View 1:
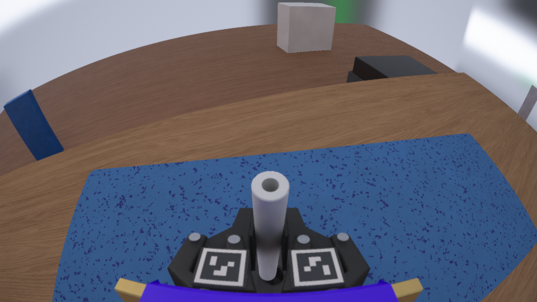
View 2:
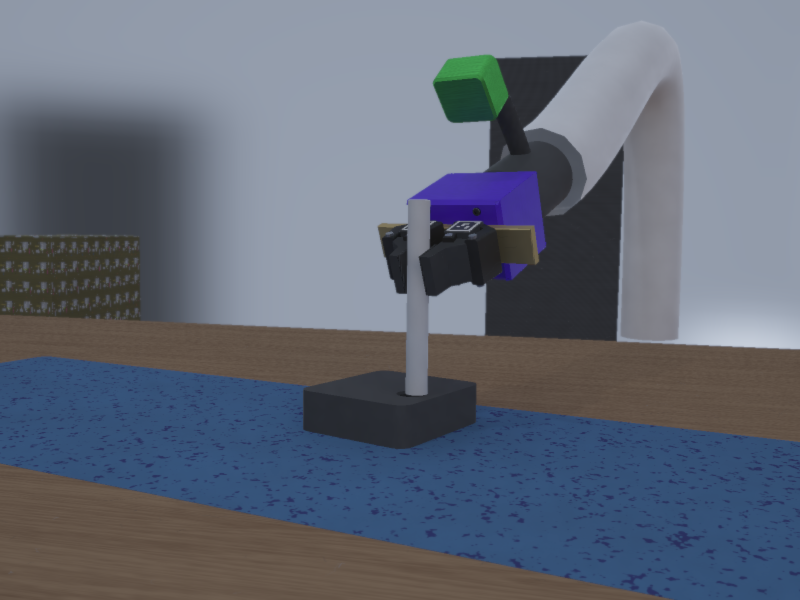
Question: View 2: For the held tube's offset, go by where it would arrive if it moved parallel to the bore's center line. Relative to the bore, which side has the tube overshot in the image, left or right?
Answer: Right
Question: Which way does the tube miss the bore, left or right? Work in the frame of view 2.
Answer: right
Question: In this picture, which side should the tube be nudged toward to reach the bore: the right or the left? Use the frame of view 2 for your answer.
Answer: It should be nudged toward the left.
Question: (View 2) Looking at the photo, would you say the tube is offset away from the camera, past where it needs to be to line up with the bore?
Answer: No
